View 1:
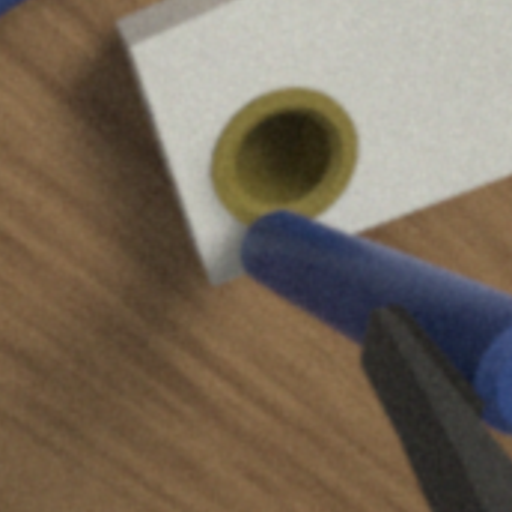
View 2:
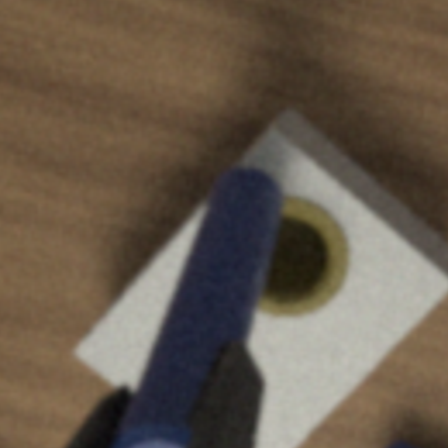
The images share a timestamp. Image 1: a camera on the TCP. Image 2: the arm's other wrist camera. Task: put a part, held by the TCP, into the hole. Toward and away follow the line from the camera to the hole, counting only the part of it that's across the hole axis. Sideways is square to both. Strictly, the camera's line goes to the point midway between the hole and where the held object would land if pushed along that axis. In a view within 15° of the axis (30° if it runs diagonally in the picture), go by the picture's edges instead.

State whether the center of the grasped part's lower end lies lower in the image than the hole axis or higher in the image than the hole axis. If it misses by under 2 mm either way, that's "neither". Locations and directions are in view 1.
Lower

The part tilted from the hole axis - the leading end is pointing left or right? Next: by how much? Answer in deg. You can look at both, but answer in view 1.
6 deg left

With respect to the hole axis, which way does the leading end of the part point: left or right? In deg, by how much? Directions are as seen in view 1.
6 deg left

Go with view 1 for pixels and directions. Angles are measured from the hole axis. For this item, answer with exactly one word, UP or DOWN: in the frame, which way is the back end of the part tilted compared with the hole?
UP

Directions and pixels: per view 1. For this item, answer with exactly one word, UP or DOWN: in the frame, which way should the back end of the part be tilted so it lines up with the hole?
DOWN
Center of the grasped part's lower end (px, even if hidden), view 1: (274, 247)
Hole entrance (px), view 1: (285, 162)
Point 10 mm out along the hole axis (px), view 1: (300, 181)
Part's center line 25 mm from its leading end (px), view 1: (332, 275)
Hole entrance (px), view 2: (285, 258)
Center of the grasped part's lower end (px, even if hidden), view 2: (249, 194)
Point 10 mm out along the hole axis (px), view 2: (279, 275)
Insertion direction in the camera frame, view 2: [0.00, -0.23, 0.97]
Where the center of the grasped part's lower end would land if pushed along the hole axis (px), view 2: (250, 192)
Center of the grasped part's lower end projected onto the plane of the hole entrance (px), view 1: (272, 243)
